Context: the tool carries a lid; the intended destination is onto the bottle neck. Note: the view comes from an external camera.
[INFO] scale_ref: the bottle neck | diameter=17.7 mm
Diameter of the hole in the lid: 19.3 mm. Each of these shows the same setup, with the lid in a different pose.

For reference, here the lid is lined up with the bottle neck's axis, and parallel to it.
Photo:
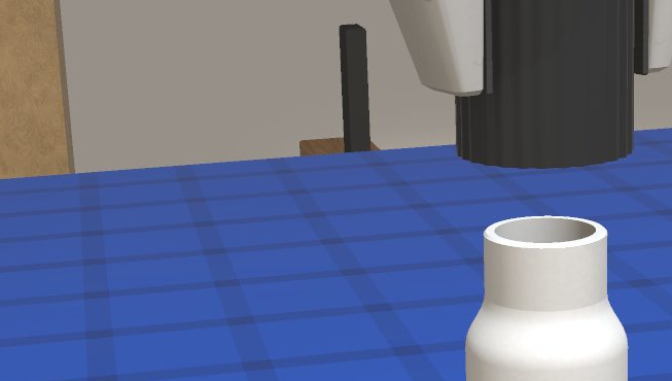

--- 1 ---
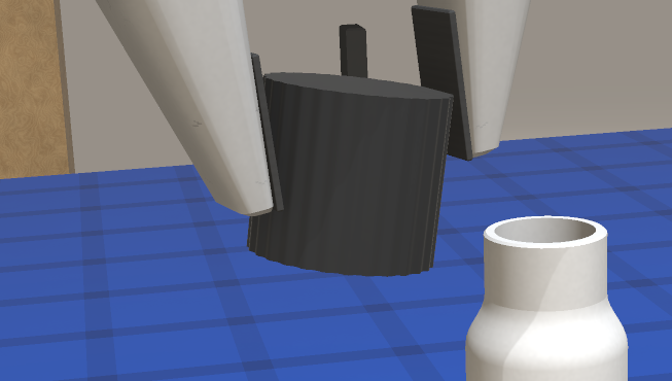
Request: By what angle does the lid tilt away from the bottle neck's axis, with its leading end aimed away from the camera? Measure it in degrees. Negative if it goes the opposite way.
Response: -4
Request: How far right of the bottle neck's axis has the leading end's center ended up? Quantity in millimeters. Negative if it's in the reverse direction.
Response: -28.3
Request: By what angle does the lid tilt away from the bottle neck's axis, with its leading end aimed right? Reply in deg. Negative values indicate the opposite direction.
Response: -8
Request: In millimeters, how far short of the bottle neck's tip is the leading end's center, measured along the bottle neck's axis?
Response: 2.1 mm
